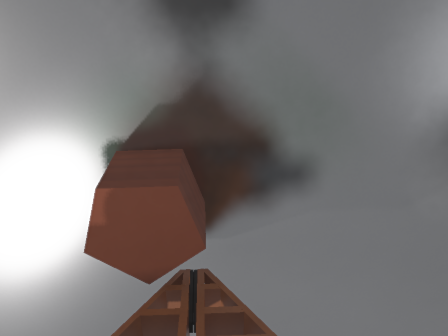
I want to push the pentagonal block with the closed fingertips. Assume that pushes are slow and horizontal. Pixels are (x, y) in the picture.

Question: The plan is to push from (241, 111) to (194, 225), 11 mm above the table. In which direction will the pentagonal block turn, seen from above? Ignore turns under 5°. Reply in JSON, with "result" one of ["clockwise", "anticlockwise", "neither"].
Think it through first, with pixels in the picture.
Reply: In the picture, it goes mostly down.
The center of mass is at (148, 209).
The push's line passes right of the center of mass.
Pushing down, right of the center of mass, turns it clockwise.
Answer: {"result": "clockwise"}
